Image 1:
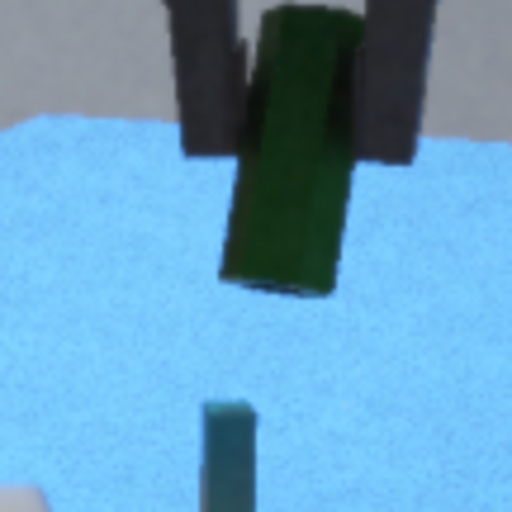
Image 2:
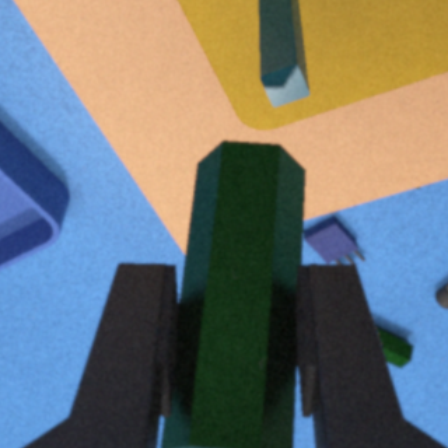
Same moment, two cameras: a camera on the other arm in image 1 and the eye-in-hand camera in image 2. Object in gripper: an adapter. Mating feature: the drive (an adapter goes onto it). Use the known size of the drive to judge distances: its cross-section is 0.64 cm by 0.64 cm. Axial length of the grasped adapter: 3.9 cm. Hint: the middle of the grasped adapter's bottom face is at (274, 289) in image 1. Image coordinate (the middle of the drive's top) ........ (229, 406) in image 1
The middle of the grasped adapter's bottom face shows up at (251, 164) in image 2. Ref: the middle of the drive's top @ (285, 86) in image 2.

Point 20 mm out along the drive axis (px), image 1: (232, 267)

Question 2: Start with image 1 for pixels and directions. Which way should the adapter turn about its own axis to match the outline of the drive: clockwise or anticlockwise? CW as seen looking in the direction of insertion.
Anticlockwise
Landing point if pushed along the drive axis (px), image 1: (271, 405)
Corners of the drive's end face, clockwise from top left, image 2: (258, 76), (297, 63), (310, 95), (273, 108)
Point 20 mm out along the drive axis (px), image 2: (290, 166)

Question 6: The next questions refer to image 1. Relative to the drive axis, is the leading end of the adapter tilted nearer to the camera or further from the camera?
Nearer

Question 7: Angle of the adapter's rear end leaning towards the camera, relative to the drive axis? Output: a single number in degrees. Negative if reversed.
-21
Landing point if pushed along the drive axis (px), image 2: (251, 98)

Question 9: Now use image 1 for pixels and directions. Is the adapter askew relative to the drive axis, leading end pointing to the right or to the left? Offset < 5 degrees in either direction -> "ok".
Left

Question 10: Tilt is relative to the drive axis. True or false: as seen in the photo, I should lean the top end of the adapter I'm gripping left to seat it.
True
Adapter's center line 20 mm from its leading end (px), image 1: (297, 147)
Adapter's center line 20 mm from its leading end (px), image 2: (239, 301)

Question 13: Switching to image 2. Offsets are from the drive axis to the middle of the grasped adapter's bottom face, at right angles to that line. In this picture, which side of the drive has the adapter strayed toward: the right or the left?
It has strayed toward the left.

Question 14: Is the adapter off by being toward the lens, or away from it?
Away from the lens, 2 mm.

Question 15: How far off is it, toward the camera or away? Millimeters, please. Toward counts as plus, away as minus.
-2 mm
